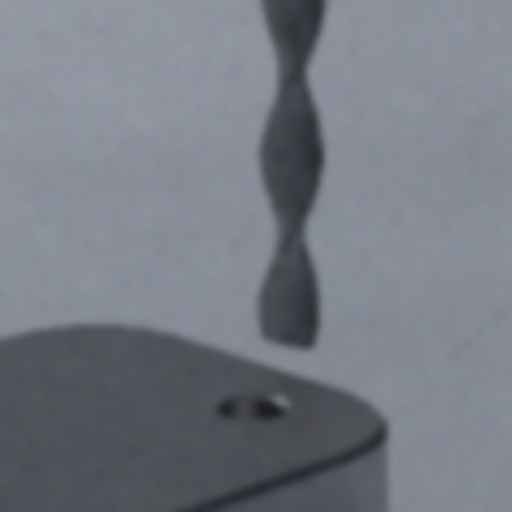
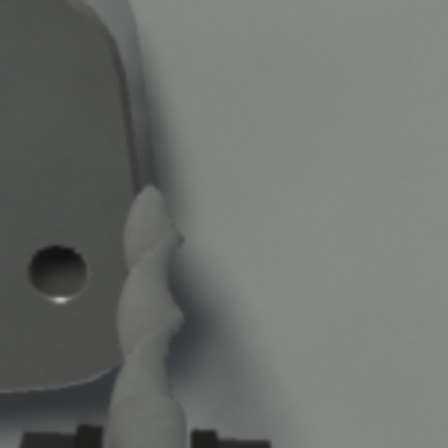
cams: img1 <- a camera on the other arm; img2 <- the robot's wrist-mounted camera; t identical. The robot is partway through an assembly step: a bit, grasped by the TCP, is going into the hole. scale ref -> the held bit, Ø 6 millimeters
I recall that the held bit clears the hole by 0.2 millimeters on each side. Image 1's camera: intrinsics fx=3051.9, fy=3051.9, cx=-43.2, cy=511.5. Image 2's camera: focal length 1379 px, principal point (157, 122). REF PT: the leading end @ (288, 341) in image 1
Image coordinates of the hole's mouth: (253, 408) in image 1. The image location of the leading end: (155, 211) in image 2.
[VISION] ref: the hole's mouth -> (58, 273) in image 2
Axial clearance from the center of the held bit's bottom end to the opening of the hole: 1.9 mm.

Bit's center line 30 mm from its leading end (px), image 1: (293, 26)
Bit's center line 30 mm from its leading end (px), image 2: (149, 373)
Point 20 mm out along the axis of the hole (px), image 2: (35, 377)
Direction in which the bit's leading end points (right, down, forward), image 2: [0.01, -0.38, 0.93]
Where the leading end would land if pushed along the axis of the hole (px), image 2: (156, 203)
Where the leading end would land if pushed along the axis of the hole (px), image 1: (288, 361)
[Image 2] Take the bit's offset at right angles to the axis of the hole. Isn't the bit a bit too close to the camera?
Yes
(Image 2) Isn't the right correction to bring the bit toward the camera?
No
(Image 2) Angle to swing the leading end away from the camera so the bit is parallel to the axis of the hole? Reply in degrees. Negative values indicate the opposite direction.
+0.1
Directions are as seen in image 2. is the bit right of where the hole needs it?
yes
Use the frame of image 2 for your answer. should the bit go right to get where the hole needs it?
no
